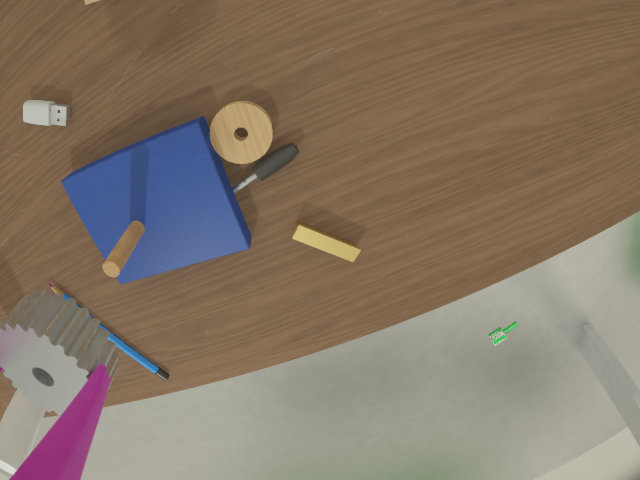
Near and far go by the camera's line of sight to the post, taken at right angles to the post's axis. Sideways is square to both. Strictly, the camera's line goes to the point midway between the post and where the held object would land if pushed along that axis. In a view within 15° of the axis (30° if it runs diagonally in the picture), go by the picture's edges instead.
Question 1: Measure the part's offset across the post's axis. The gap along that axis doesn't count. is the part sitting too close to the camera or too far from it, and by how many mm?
too far from the camera, 7 mm
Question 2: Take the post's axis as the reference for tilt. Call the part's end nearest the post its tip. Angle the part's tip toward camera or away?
toward
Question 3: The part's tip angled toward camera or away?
away
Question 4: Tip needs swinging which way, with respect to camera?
Toward the camera.
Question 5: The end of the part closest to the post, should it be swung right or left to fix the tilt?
It should be swung left.
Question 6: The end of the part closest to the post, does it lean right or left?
It leans right.
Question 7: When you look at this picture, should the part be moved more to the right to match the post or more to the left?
right
